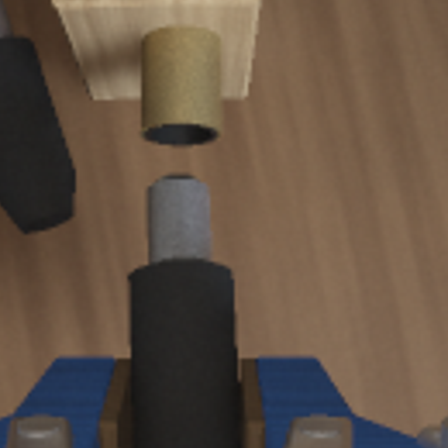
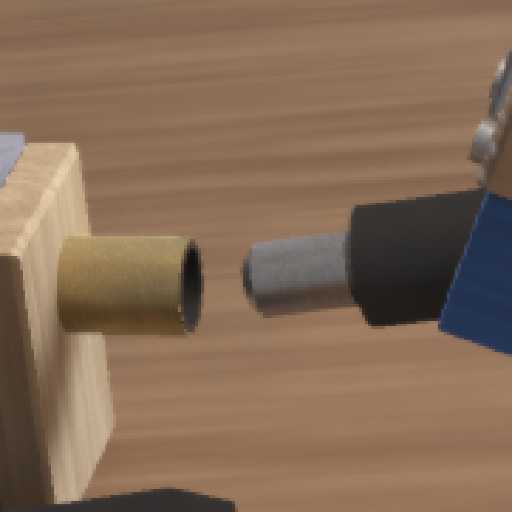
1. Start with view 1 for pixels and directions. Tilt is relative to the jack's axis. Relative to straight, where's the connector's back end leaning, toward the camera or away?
It's leaning toward the camera.
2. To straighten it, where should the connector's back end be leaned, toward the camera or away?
It should be leaned away from the camera.
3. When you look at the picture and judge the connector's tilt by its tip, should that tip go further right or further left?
The tip should go further right.
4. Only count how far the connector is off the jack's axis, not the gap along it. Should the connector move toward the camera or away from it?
away
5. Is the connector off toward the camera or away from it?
toward
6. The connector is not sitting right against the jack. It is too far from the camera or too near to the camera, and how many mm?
Too near to the camera, by 1.0 mm.
